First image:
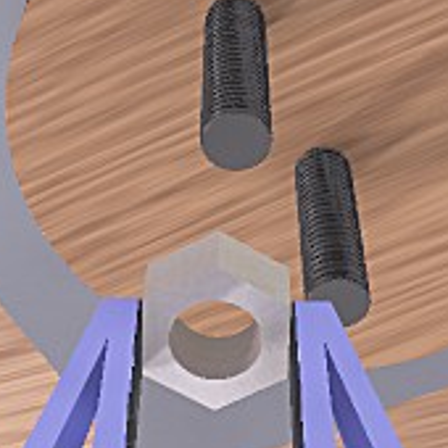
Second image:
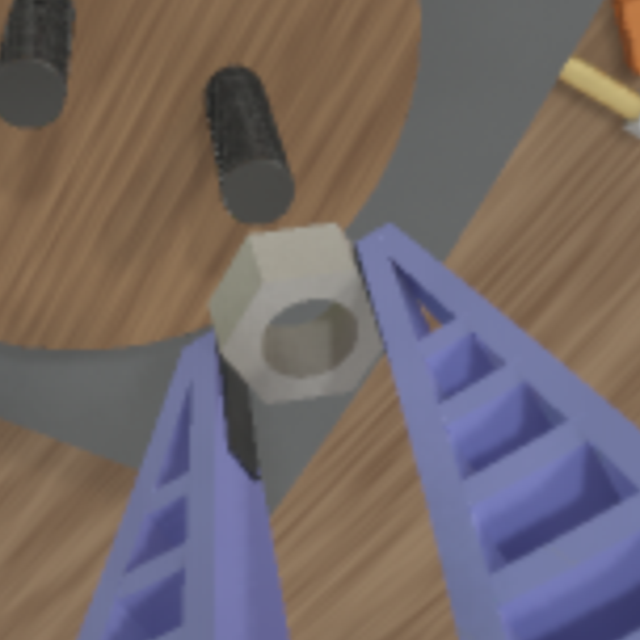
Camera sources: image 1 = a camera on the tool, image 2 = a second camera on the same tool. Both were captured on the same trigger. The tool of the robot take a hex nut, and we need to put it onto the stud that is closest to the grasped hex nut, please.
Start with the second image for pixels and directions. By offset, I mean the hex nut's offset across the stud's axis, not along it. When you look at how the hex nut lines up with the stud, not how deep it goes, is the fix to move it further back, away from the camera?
Yes

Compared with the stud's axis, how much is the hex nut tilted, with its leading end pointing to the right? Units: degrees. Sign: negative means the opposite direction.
-4

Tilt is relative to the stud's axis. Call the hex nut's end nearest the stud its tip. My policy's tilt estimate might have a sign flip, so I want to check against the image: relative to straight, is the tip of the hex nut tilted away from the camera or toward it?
The tip is tilted toward the camera.

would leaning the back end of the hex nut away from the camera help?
no
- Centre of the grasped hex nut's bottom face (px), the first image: (217, 299)
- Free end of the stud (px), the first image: (236, 142)
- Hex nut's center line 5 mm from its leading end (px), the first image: (216, 323)
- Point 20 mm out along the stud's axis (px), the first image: (236, 232)
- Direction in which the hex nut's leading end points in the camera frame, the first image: [0.03, -0.42, 0.91]
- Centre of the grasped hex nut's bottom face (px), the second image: (292, 289)
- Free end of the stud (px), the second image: (258, 193)
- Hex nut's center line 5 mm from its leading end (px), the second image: (302, 318)
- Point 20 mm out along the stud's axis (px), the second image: (276, 269)
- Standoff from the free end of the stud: 30 mm
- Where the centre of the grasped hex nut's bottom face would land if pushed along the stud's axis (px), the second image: (263, 171)
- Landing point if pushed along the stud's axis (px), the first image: (219, 156)

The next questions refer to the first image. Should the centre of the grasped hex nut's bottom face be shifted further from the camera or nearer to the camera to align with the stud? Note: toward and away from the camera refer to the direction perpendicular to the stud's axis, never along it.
Nearer

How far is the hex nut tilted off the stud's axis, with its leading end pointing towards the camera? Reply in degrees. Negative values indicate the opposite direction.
-9

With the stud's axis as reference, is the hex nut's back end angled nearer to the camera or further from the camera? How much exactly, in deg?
Nearer, 9°
